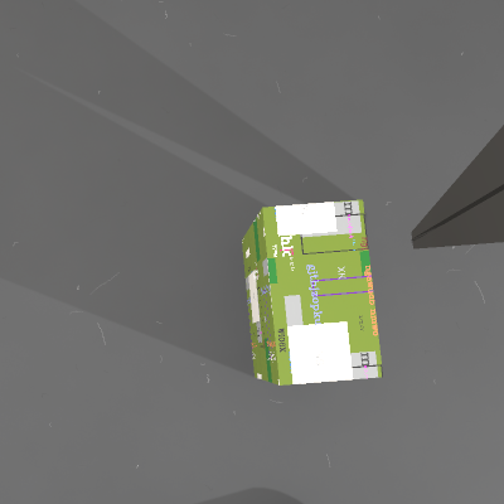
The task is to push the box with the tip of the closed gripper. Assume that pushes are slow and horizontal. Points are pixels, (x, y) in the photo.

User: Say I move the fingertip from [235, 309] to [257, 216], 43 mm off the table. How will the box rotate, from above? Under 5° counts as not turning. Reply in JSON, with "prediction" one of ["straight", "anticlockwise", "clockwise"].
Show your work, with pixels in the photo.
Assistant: In the photo, it goes mostly up.
The center of mass is at [302, 298]. Projected to the push's height, it's at [306, 297].
The push's line passes left of the center of mass.
Pushing up, left of the center of mass, turns it clockwise.
Answer: {"prediction": "clockwise"}
